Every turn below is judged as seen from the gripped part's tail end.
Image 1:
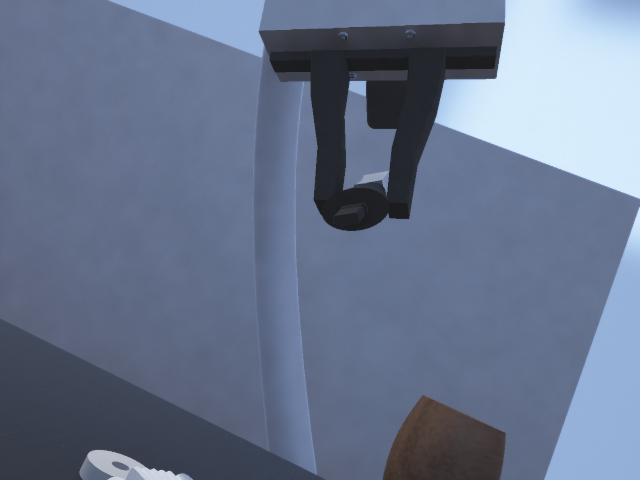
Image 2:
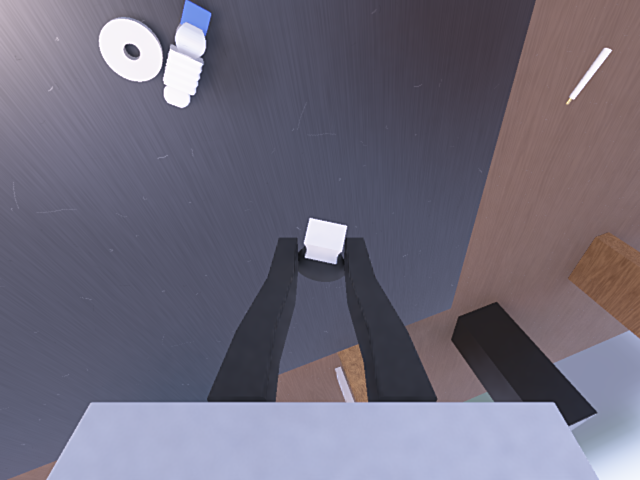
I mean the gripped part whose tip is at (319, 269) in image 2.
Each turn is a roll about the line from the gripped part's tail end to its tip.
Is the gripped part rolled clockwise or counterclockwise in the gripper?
clockwise
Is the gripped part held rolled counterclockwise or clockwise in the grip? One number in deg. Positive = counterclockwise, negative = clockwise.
-11.9
